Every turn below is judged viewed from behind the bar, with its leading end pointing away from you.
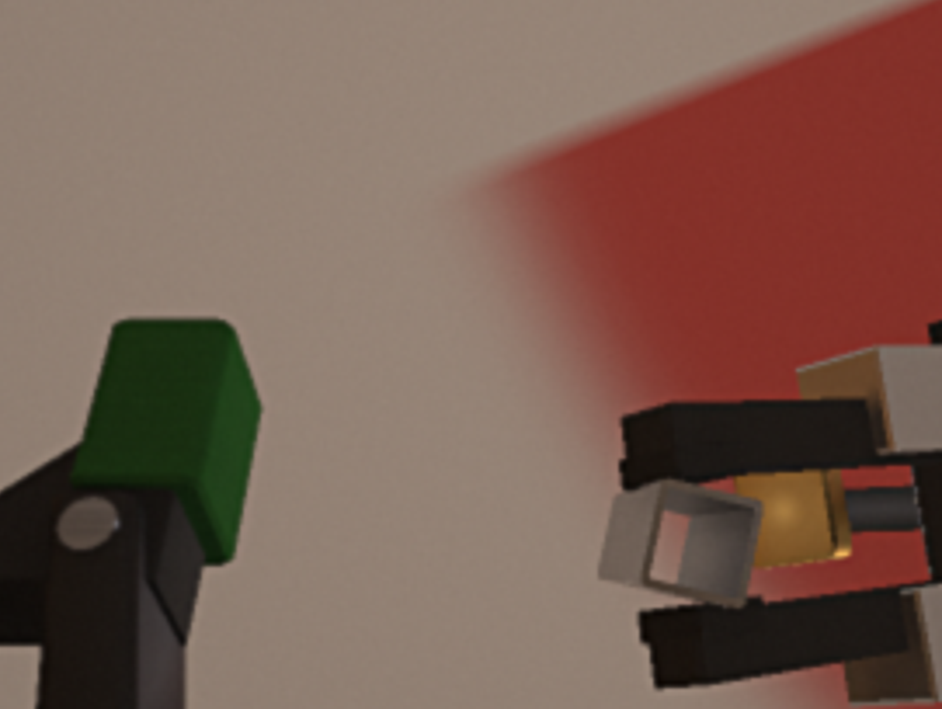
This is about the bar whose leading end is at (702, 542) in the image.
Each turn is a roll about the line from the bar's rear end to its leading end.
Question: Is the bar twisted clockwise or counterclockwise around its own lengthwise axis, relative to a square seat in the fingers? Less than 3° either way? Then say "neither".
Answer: Counterclockwise
